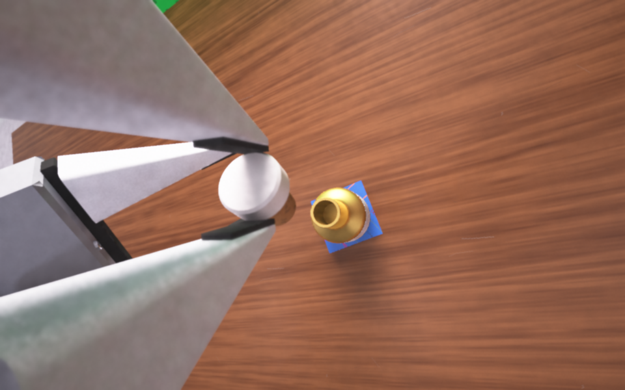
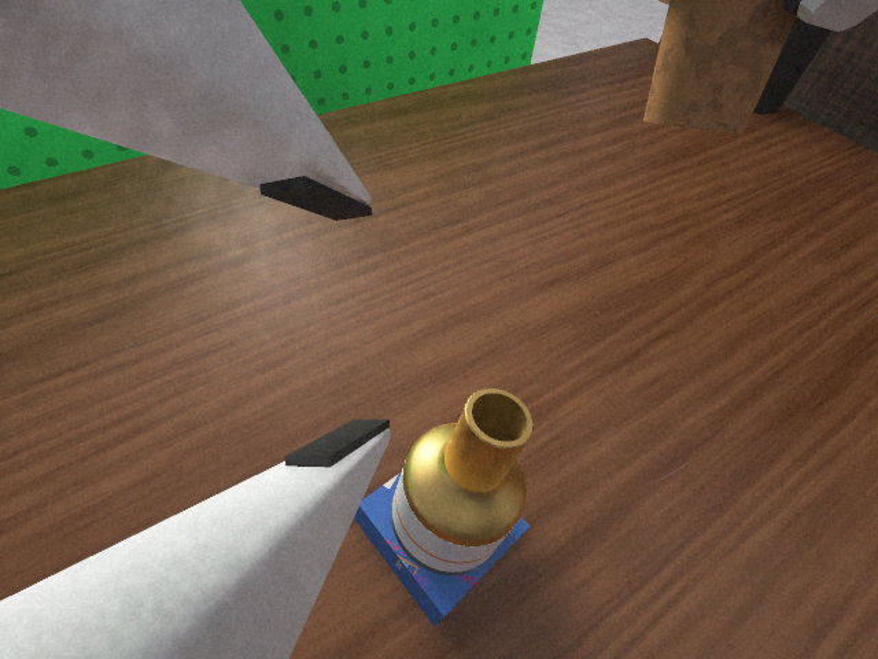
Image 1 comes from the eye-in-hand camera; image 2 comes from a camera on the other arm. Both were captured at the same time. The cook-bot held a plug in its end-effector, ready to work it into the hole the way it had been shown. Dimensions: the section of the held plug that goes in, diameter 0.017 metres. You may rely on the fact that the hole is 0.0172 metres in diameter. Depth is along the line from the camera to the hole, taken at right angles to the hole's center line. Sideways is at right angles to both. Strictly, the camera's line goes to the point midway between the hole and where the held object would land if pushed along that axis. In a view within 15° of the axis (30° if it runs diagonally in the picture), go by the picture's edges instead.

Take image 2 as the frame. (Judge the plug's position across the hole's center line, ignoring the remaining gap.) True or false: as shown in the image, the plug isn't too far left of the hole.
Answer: True
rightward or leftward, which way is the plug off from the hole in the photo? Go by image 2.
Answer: rightward
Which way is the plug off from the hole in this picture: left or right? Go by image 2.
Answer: right
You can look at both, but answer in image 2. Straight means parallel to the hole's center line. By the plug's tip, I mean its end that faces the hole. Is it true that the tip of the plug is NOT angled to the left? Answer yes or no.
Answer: yes
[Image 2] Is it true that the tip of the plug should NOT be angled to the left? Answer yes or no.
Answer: no
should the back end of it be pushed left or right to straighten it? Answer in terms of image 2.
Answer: right
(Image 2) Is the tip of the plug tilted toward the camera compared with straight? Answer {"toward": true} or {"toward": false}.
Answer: {"toward": true}
